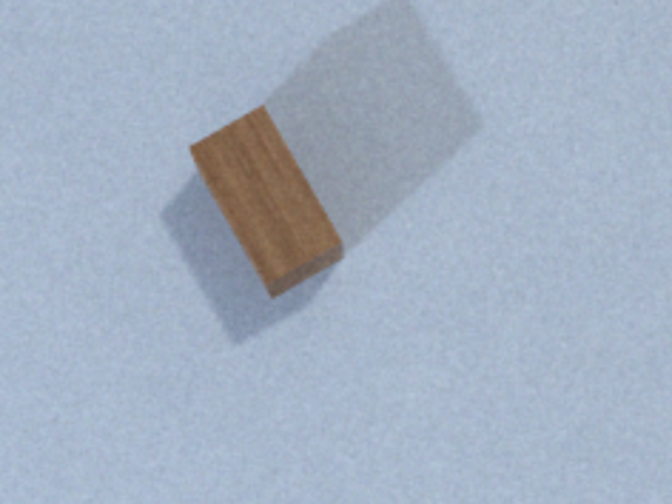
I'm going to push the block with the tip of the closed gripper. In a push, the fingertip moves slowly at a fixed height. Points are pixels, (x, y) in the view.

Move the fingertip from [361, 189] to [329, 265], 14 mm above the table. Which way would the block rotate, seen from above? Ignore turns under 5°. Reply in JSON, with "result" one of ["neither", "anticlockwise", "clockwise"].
{"result": "clockwise"}
